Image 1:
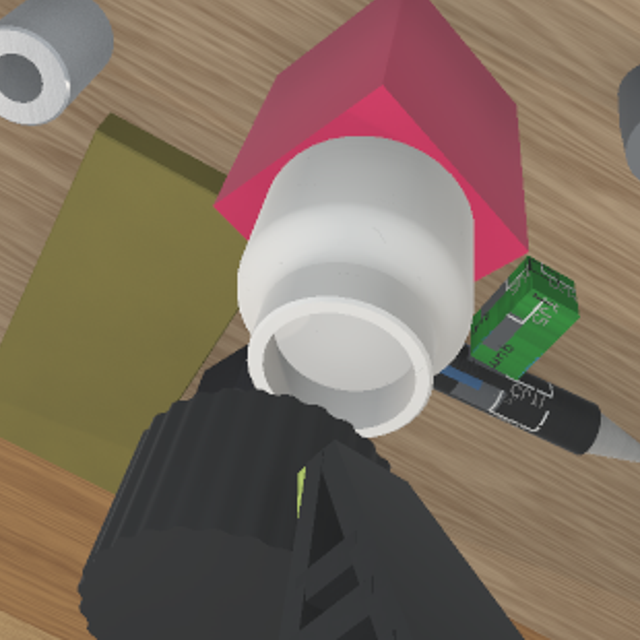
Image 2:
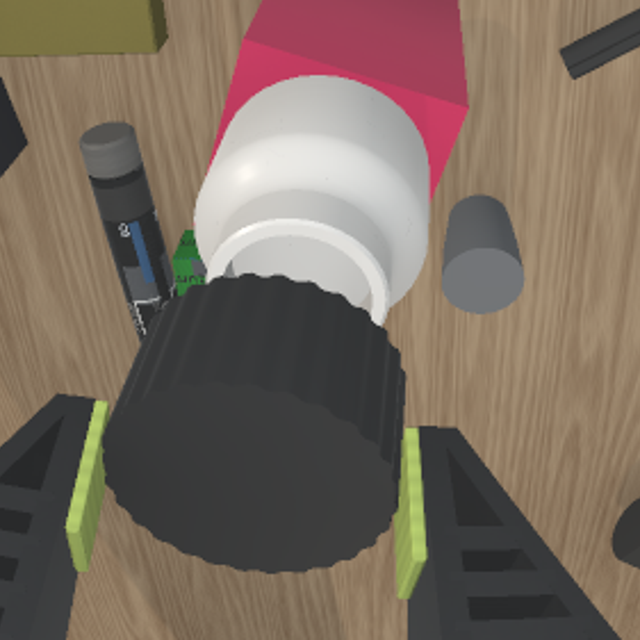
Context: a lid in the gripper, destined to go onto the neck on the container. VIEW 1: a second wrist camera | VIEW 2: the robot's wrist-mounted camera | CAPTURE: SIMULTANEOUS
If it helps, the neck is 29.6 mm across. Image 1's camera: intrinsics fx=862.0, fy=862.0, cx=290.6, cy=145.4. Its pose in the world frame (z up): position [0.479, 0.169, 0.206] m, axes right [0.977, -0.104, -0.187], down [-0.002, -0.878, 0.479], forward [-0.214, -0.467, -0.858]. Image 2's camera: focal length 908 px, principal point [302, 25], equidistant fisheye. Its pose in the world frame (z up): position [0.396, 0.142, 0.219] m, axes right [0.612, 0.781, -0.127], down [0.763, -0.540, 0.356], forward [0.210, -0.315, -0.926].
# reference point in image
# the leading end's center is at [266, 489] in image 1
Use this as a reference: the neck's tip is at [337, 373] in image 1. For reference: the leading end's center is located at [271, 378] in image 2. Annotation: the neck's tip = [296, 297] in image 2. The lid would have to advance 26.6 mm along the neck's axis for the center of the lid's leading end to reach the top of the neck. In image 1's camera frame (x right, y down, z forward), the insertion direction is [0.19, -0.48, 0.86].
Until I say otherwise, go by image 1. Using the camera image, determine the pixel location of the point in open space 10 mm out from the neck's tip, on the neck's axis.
[328, 421]
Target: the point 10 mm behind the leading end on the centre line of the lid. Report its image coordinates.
[248, 557]
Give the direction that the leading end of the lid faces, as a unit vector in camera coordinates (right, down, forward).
[0.19, -0.48, 0.86]
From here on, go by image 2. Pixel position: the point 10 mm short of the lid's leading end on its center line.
[259, 432]
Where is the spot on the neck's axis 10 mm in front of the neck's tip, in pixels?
[287, 337]
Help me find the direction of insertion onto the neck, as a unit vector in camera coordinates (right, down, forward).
[0.13, -0.36, 0.93]
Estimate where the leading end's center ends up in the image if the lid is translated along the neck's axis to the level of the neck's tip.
[298, 262]
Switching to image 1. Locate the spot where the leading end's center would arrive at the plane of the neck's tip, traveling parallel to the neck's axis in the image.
[302, 349]
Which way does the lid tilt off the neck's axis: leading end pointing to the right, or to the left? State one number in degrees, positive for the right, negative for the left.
0
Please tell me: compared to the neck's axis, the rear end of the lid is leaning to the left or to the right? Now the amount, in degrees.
0 deg
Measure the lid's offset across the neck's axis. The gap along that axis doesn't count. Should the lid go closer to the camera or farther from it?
Farther
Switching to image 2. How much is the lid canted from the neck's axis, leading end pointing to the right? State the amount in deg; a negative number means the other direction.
0
